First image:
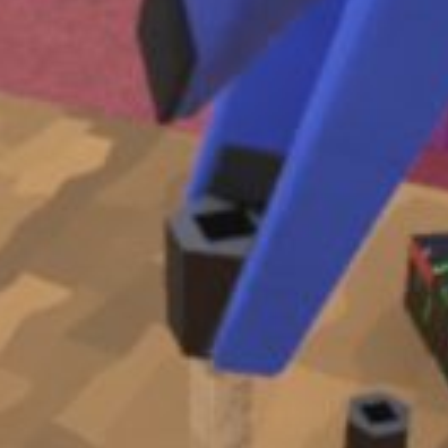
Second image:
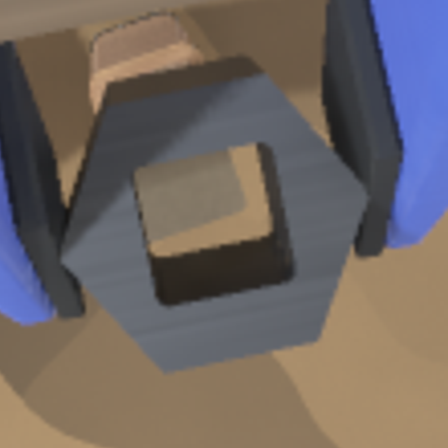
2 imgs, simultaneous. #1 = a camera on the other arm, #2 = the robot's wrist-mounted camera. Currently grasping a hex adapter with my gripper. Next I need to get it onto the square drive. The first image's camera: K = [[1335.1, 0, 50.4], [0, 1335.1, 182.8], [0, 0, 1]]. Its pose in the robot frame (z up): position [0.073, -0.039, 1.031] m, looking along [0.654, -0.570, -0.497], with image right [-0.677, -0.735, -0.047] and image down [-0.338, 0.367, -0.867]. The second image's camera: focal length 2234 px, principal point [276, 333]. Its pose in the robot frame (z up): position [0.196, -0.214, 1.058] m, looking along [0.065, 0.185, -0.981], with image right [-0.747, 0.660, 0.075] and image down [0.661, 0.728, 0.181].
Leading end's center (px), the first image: [223, 331]
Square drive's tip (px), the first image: [222, 357]
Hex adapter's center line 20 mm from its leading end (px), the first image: [225, 240]
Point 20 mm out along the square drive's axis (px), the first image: [224, 269]
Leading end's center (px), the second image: [200, 186]
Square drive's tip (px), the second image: [175, 173]
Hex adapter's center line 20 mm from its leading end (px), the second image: [212, 219]
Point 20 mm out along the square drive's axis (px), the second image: [184, 203]
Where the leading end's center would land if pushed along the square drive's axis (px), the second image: [196, 175]
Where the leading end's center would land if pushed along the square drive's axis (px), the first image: [222, 363]
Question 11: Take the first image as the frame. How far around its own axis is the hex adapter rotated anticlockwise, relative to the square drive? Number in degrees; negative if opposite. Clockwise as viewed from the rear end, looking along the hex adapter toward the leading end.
-8
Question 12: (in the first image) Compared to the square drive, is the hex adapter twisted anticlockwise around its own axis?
No
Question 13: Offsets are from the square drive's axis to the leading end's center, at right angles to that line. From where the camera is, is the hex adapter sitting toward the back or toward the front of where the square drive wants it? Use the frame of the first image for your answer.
front
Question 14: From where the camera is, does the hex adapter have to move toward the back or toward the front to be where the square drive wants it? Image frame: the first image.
back
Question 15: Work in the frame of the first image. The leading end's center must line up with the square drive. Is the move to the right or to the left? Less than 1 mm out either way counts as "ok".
ok
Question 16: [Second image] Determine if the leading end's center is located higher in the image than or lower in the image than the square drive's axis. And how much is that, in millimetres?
Lower, 0.2 mm
